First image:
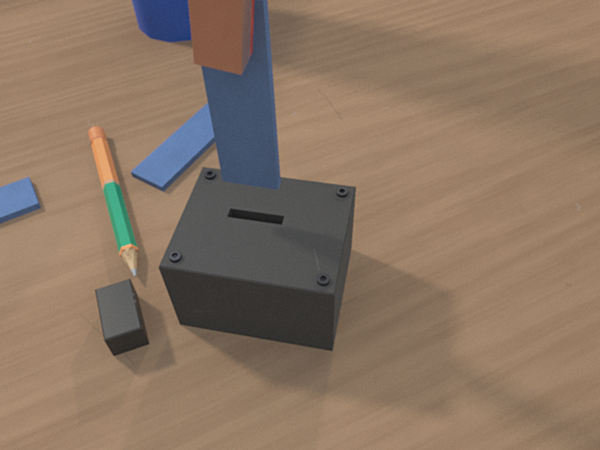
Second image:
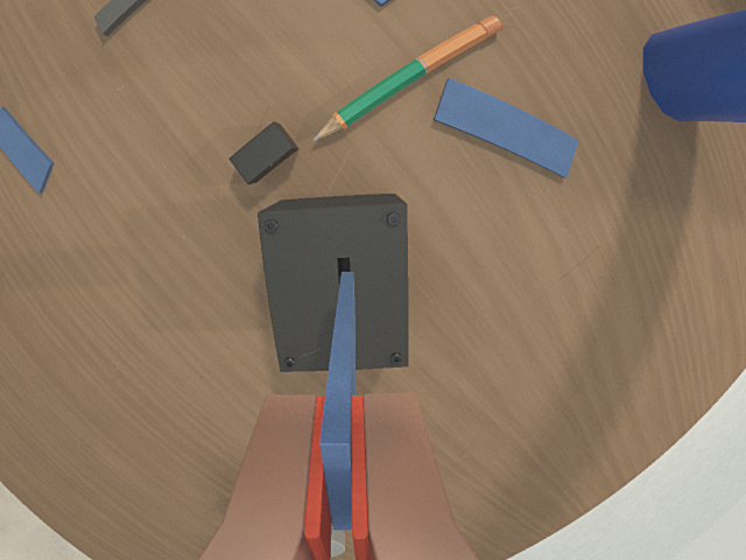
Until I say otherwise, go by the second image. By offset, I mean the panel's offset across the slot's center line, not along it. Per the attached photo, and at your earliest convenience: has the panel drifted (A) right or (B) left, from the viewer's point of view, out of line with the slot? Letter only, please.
A
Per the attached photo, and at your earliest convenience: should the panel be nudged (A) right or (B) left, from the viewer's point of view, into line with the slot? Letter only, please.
B
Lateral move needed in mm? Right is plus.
-1.8 mm
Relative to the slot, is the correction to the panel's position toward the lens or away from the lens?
Away from the lens
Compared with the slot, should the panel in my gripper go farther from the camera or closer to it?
It should go farther from the camera.
